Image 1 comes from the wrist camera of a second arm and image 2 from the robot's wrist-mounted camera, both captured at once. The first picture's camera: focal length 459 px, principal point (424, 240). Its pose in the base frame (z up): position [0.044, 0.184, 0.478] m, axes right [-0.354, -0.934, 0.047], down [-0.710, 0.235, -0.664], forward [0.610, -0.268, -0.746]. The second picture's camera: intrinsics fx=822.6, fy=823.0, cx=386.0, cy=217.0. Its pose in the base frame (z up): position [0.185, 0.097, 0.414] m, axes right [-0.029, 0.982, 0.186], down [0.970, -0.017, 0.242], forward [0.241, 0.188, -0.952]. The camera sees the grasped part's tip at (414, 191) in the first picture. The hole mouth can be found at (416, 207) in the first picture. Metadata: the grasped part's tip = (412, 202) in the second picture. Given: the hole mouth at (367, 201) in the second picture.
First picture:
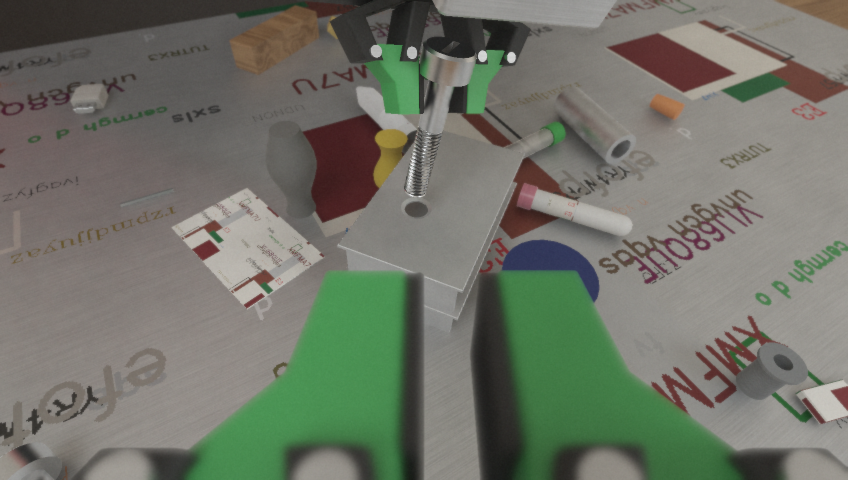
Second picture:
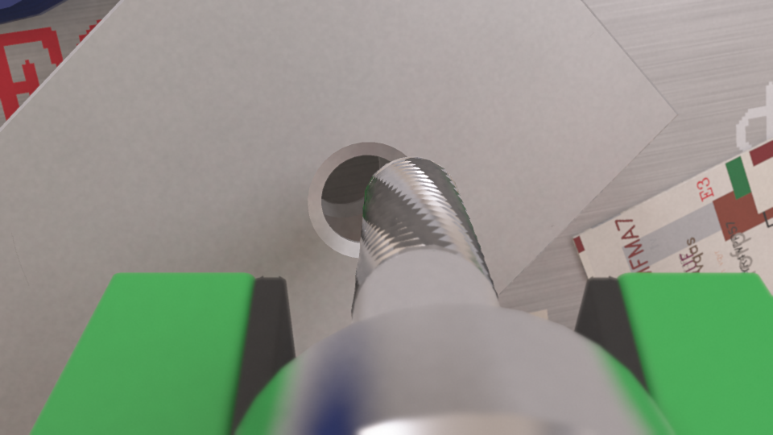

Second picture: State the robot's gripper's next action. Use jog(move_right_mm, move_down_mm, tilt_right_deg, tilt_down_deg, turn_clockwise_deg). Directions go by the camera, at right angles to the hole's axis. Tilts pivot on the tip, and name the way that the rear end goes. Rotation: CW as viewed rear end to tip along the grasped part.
jog(-2.9, 3.5, 11, -1, 0)
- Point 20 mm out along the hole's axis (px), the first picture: (417, 179)
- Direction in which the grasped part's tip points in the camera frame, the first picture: [-0.21, 0.71, 0.67]
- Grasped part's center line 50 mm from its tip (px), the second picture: (435, 395)
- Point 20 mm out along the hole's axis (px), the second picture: (395, 238)
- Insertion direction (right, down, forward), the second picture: [-0.19, -0.24, 0.95]
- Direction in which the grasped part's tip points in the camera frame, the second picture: [0.00, -0.27, 0.96]
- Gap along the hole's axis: 16.2 mm
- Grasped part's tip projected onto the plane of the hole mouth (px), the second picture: (387, 176)
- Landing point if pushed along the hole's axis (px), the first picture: (413, 213)
